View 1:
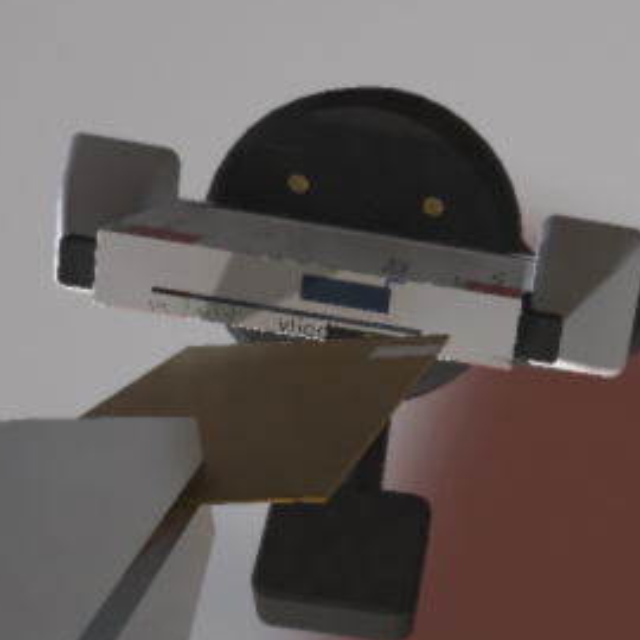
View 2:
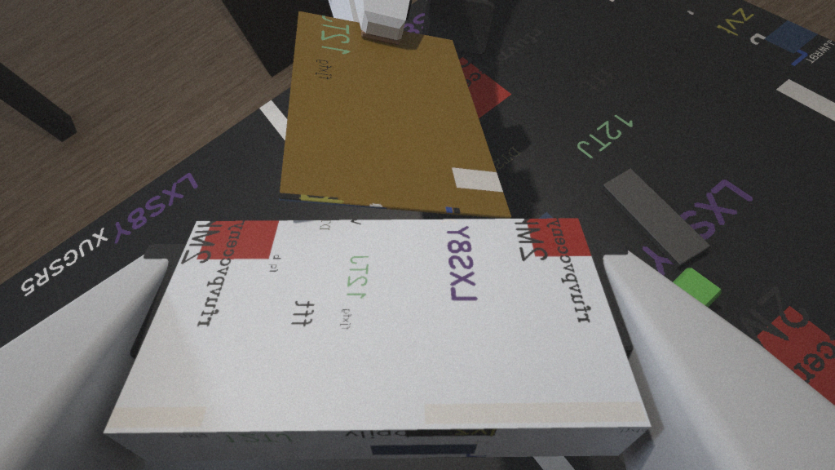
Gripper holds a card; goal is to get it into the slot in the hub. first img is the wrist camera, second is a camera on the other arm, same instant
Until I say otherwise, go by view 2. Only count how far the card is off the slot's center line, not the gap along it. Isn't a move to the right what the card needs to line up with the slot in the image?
No
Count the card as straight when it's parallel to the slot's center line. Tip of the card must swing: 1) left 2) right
1
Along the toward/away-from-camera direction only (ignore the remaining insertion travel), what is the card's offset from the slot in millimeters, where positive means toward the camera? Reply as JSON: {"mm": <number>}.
{"mm": 5.1}
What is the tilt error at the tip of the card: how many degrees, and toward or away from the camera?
2.4° away from the camera
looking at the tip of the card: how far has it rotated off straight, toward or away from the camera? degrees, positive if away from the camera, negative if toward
+2.4°
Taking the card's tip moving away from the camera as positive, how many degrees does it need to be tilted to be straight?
-2.4°
